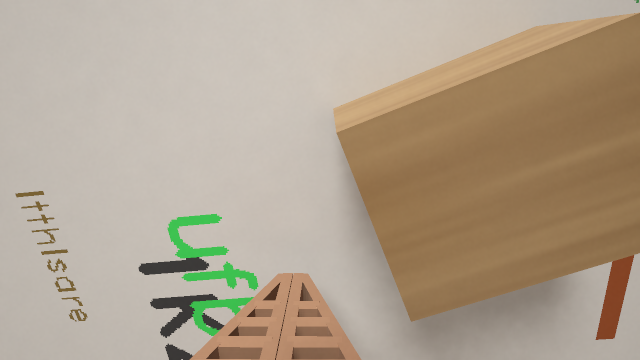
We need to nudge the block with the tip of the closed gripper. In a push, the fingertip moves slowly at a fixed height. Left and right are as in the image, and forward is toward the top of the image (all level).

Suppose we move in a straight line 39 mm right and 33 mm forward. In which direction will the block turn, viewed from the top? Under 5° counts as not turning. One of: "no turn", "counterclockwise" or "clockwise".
no turn

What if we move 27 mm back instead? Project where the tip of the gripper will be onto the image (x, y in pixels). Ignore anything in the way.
(295, 352)
